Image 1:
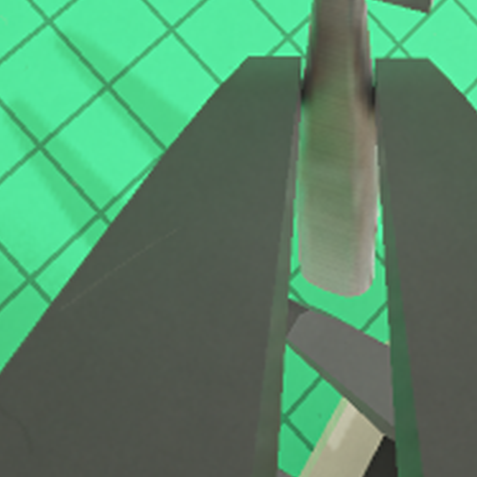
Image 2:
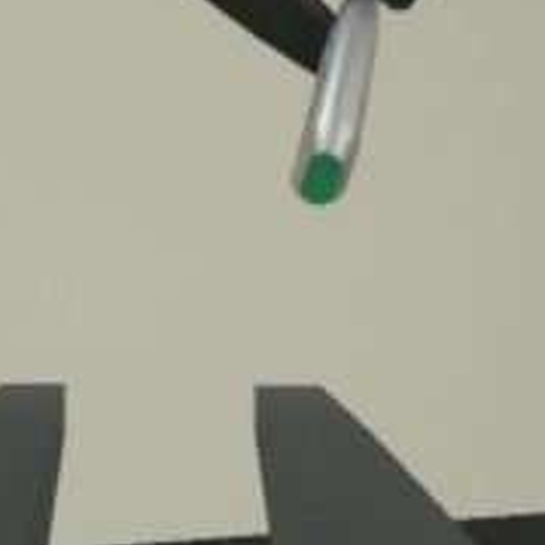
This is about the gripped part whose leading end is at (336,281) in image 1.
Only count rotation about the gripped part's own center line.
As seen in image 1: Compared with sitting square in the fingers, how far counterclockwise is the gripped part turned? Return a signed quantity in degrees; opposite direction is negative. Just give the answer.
-18

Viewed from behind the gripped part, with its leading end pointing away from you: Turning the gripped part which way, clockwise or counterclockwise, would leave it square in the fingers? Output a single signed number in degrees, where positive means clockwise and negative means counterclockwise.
-18

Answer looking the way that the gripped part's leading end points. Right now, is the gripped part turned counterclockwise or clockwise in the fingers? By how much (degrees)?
Clockwise, 18 degrees

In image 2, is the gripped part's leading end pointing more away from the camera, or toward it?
Toward
